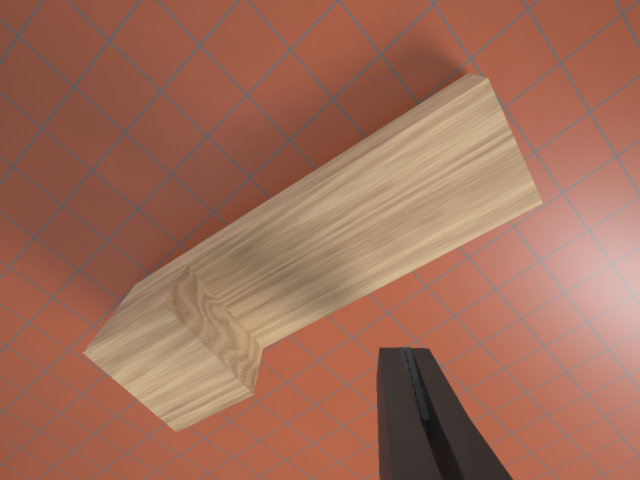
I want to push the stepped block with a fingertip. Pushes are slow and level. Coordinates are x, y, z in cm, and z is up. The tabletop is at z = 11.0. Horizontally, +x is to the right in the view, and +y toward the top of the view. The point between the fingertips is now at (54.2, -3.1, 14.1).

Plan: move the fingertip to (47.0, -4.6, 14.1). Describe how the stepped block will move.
It slides, and turns clockwise by about 20° (seen from above).

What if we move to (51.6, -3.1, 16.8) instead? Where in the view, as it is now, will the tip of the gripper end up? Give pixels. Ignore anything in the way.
(315, 437)

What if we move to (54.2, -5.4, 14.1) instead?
(395, 412)

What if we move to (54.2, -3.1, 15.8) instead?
(411, 406)

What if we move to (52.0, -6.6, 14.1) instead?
(331, 434)
